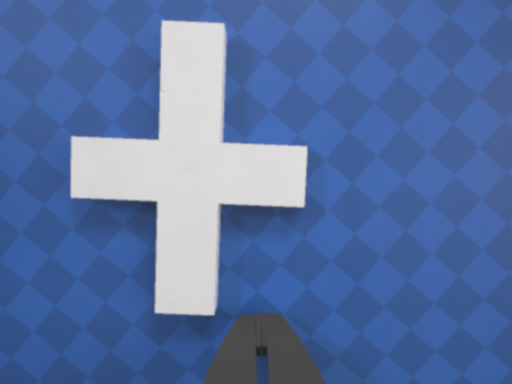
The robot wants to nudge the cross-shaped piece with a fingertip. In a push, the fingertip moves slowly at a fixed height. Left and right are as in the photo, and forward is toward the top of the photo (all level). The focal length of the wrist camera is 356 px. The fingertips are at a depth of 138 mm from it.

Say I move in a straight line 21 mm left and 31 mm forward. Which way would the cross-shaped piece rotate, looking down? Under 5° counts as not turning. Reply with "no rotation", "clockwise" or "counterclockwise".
clockwise
